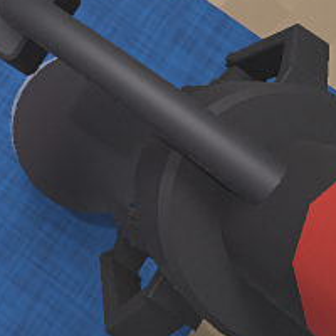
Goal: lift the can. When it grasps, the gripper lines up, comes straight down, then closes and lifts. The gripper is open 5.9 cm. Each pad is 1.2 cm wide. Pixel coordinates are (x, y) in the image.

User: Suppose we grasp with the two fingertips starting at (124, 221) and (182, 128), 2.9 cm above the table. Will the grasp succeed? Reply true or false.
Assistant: false
